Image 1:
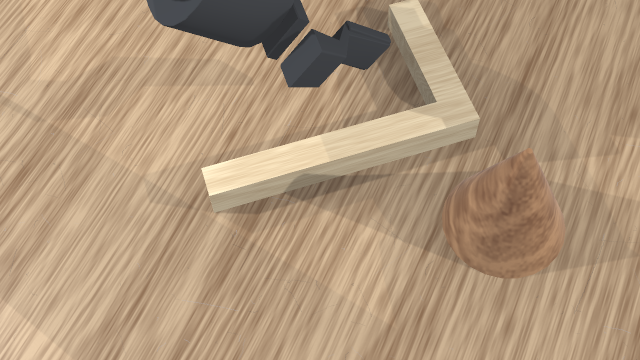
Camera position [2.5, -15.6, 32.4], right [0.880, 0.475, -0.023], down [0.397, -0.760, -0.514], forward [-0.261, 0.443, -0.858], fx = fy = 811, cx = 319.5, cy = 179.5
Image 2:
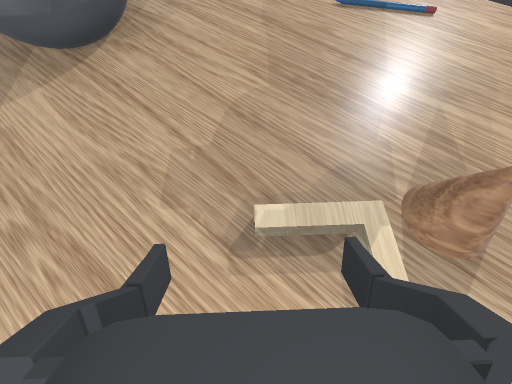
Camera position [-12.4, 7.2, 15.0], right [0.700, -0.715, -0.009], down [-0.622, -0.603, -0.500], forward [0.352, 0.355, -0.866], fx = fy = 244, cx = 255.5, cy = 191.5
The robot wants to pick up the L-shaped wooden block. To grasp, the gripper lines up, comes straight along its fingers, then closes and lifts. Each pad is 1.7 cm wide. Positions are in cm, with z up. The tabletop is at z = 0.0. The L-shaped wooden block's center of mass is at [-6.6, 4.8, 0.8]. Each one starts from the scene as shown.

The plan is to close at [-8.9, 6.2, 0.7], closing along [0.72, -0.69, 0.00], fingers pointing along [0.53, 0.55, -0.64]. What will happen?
A finger hits the L-shaped wooden block on the way in.

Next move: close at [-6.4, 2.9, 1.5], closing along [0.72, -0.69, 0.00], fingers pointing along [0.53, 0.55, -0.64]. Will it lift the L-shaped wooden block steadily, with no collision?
Yes

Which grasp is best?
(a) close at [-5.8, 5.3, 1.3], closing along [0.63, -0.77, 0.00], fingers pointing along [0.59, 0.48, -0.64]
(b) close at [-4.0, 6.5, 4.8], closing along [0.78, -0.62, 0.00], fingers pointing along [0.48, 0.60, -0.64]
(a)

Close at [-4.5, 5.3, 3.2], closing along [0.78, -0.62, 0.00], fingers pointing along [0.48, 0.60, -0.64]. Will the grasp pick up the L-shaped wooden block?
No

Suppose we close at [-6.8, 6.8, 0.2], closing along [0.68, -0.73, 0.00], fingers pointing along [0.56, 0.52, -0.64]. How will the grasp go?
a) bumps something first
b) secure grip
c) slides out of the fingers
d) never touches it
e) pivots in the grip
a
